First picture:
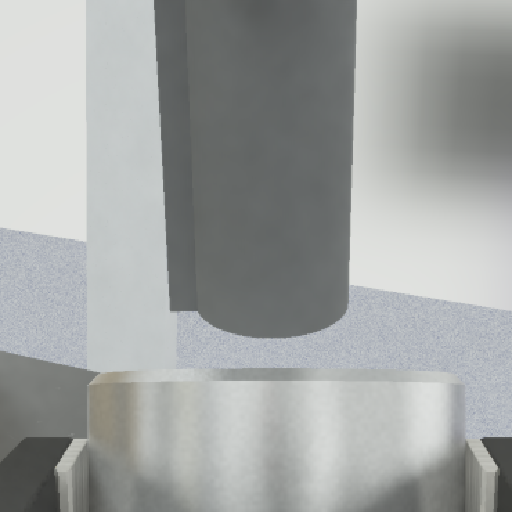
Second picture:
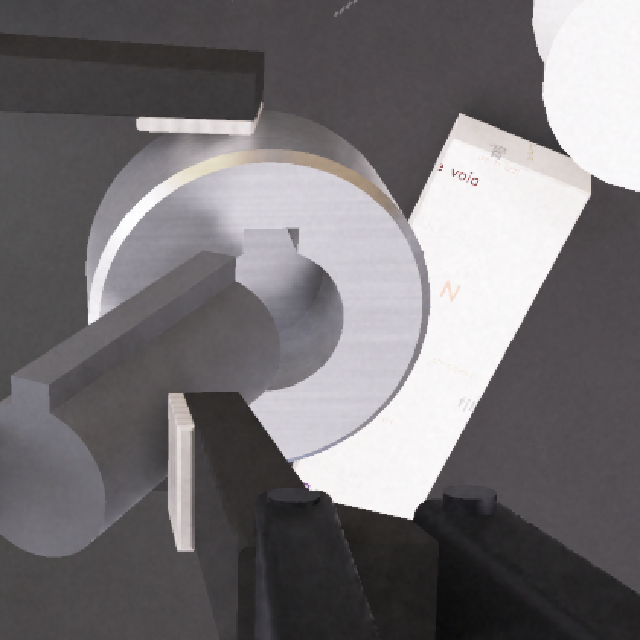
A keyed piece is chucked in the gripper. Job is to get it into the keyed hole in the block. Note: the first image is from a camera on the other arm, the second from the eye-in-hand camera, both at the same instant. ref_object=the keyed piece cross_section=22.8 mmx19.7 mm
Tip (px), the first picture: (272, 302)
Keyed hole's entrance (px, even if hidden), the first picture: (279, 375)
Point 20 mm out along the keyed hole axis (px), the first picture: (279, 225)
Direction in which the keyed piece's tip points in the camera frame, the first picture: [0.00, 0.82, 0.57]
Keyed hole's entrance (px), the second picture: (267, 321)
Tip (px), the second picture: (216, 340)
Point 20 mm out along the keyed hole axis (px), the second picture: (285, 378)
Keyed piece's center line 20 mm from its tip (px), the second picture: (148, 392)
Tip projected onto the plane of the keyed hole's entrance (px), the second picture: (210, 316)
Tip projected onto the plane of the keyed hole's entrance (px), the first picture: (272, 373)
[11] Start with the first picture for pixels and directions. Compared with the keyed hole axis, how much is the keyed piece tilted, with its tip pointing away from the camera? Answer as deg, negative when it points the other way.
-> 32
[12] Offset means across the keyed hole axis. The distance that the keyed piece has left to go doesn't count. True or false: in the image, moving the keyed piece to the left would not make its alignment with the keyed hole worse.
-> False
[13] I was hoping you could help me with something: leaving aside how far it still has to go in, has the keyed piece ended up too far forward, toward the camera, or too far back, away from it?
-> forward
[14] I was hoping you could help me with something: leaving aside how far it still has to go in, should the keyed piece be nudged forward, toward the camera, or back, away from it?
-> back
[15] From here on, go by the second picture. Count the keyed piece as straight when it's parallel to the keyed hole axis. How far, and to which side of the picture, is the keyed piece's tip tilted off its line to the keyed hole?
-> 30° to the right
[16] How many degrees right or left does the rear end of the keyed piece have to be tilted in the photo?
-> 30° right.
